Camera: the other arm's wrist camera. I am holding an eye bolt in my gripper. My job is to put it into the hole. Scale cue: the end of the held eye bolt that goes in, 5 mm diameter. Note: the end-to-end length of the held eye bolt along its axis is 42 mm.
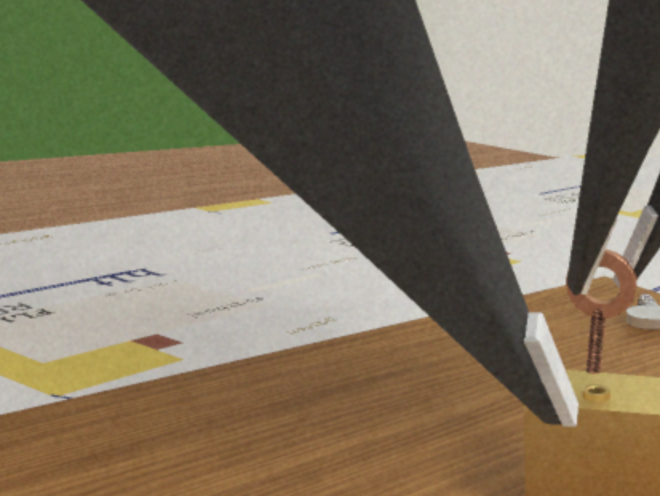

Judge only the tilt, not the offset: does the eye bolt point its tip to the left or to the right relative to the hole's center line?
left
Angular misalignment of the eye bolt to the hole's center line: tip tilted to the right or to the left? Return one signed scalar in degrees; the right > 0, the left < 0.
-3.6
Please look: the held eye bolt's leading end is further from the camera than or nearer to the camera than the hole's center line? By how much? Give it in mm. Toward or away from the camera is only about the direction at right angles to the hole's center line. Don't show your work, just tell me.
13.3 mm further
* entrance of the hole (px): (596,389)
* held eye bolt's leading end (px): (593,371)
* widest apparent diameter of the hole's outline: 17 px
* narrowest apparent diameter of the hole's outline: 7 px
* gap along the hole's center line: 1.1 mm
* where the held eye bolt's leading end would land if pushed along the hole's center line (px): (593,374)
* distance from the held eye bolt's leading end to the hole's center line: 13.4 mm
